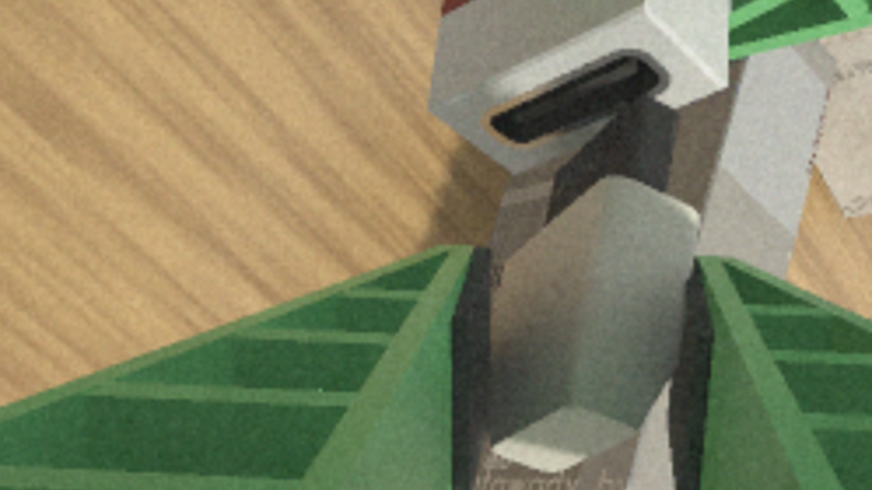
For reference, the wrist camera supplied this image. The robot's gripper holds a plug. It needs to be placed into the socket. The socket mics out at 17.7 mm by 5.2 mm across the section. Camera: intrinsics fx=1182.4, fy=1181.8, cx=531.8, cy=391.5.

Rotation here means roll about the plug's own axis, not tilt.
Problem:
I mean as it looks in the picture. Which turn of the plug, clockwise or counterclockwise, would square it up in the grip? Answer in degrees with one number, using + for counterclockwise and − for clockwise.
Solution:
29
